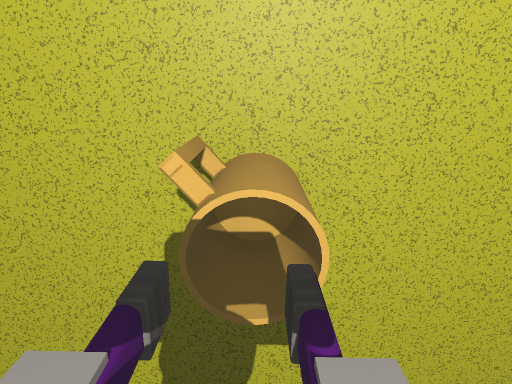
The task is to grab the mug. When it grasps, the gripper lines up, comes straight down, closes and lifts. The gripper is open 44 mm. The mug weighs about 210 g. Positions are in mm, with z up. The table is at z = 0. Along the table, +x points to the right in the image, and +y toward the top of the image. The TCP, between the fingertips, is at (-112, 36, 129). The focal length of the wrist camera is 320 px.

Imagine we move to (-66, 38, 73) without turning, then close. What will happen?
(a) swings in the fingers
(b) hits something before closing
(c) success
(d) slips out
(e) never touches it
c
